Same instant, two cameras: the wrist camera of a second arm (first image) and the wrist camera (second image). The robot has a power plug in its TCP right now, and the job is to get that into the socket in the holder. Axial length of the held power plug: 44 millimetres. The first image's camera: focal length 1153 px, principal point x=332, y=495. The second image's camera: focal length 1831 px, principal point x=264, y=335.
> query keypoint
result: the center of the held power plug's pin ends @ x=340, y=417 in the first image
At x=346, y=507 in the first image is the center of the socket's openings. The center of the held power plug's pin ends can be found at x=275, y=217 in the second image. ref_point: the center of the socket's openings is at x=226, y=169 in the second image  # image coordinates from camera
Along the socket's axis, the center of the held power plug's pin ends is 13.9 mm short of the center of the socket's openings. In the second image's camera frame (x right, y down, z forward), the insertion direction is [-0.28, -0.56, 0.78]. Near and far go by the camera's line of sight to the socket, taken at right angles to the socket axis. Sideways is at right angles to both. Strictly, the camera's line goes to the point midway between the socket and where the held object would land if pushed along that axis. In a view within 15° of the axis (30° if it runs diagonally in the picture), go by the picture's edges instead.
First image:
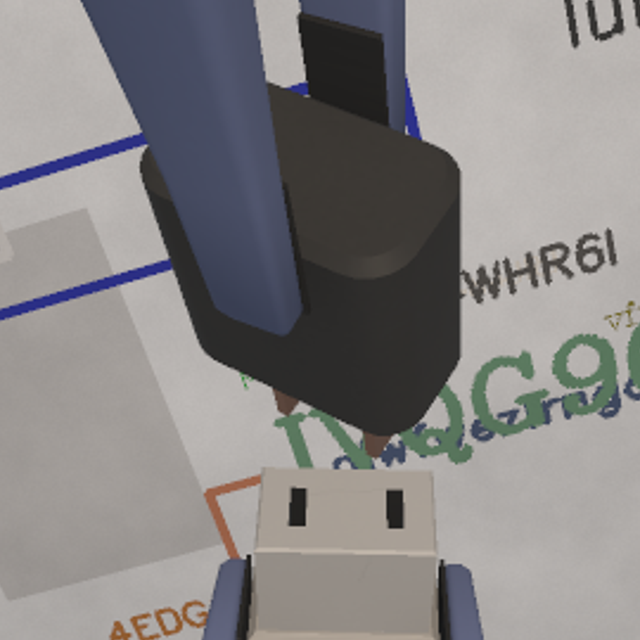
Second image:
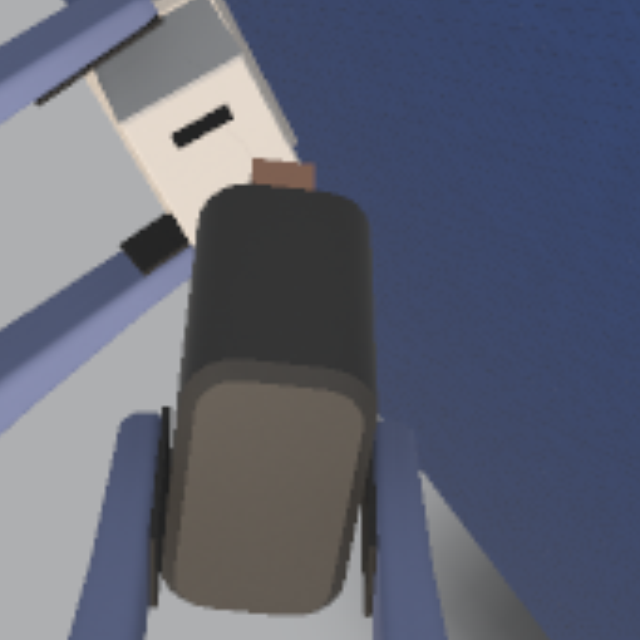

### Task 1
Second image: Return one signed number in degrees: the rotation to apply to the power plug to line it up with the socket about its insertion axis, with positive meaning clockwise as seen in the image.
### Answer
-31

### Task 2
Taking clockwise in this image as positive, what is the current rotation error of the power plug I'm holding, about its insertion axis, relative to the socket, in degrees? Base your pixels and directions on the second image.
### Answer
+31°

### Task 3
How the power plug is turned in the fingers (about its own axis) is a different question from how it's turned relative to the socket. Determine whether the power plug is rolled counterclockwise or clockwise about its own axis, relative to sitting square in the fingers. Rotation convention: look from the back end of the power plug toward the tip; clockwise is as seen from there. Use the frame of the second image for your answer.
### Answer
clockwise
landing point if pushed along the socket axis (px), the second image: x=239, y=153
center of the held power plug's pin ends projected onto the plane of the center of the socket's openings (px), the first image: x=339, y=496
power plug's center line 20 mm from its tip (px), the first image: x=323, y=321
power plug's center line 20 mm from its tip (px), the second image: x=271, y=332

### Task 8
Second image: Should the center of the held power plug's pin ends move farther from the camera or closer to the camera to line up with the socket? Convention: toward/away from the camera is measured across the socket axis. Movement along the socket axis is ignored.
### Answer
farther

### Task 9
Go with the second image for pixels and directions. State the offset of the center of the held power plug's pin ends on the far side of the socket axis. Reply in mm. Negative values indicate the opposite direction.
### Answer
-1
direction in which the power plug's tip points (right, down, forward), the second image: [0.02, -0.60, 0.80]
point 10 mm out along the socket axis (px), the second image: x=251, y=215
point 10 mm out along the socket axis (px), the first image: x=347, y=452

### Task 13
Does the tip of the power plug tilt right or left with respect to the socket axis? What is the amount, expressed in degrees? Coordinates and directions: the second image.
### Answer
17° right

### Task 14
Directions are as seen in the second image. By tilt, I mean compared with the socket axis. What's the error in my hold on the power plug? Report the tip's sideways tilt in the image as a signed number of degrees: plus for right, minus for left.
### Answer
17°
